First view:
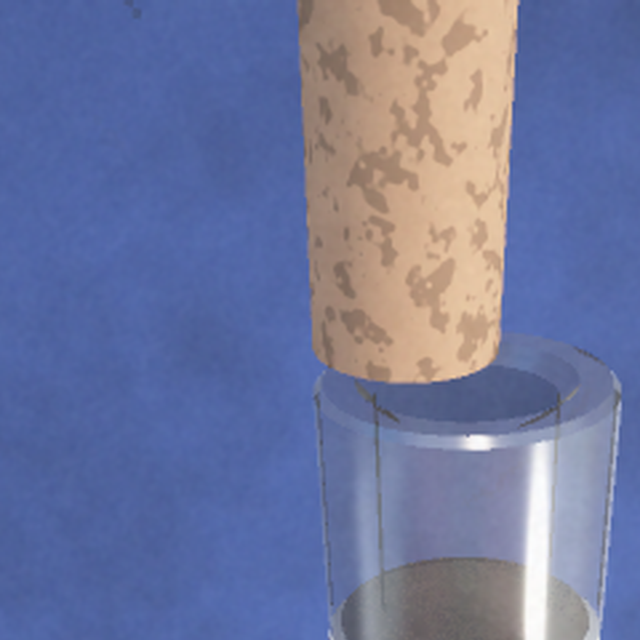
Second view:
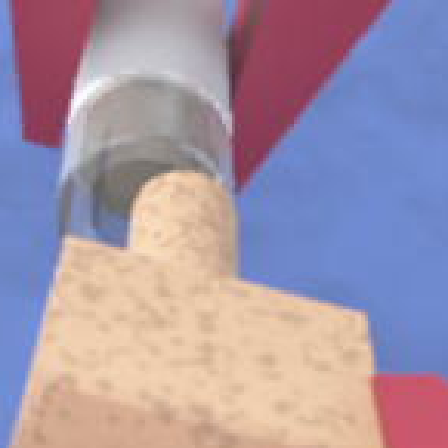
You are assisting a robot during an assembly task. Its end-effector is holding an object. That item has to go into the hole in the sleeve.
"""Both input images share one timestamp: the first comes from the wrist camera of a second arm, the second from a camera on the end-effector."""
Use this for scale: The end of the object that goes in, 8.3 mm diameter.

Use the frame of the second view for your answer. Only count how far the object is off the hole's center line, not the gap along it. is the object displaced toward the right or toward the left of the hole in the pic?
toward the right

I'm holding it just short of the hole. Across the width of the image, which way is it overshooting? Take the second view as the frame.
To the right.

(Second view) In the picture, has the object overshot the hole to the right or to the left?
It has overshot to the right.

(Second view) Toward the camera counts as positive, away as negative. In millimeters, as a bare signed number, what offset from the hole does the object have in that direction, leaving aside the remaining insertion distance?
1

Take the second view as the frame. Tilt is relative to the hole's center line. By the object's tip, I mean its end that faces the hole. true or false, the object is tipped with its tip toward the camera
false

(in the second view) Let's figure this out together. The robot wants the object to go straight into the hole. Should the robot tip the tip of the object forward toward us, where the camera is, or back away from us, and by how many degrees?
Forward toward us, 2.7 degrees.
